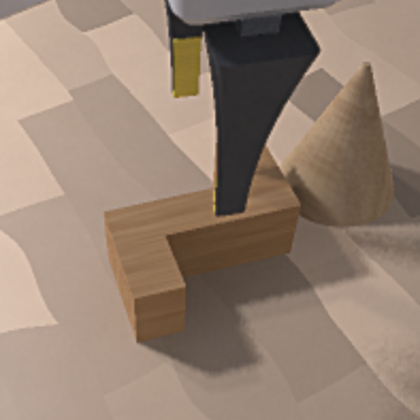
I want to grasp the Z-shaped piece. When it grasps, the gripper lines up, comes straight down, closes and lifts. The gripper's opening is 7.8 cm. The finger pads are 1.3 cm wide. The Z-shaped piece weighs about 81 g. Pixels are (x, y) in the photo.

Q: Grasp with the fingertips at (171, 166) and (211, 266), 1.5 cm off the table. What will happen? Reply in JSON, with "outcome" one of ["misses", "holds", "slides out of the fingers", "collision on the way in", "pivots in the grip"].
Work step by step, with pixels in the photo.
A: Way in: clear.
The fingers overlap it by 2.0 cm from their tips.
Width at the pads: 2.4 cm
Once gripped, the pads press on it head-on.
Weight: about 81 g
Center of mass: (200, 233), 0.0 cm horizontally from the middle of where it's gripped
The pads can hold that.
Answer: {"outcome": "holds"}
